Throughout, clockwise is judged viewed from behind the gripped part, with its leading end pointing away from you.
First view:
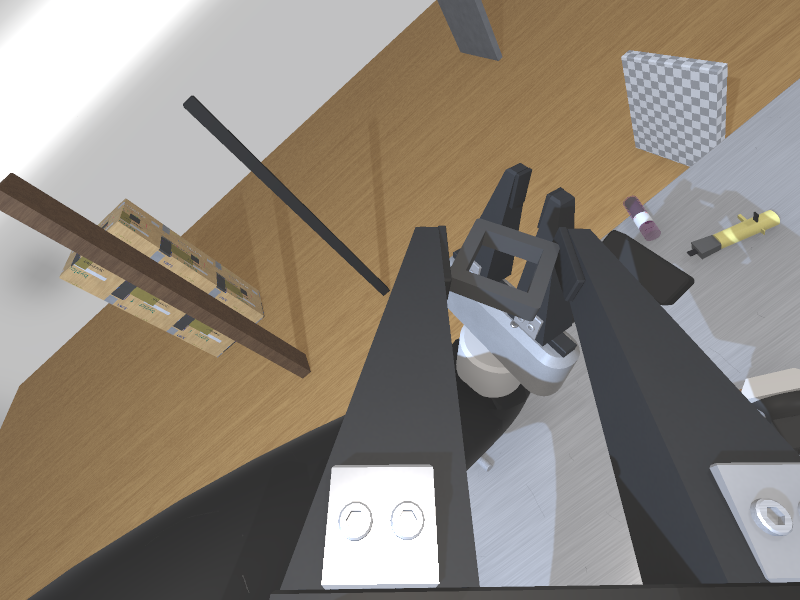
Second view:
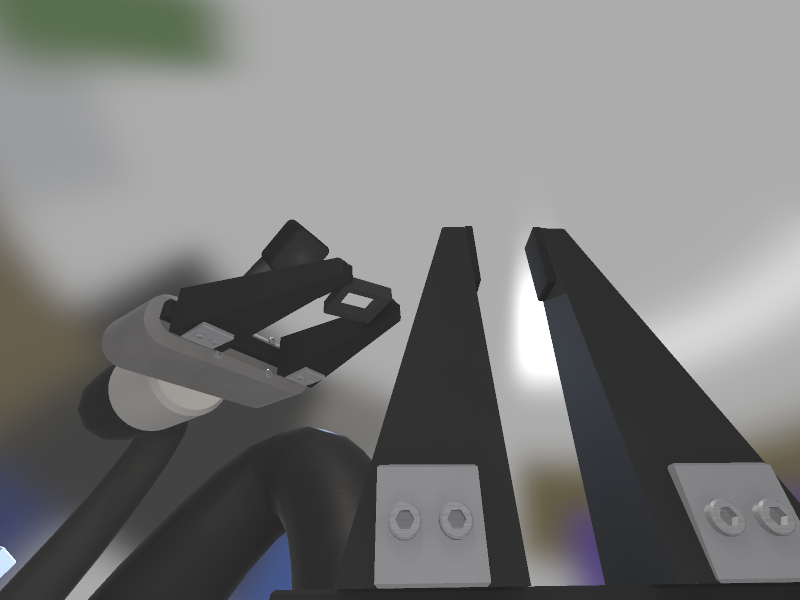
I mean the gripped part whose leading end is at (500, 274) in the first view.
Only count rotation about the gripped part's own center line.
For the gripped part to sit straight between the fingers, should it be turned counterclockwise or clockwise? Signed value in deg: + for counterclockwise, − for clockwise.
26.0

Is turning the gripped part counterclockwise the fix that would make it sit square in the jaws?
Yes
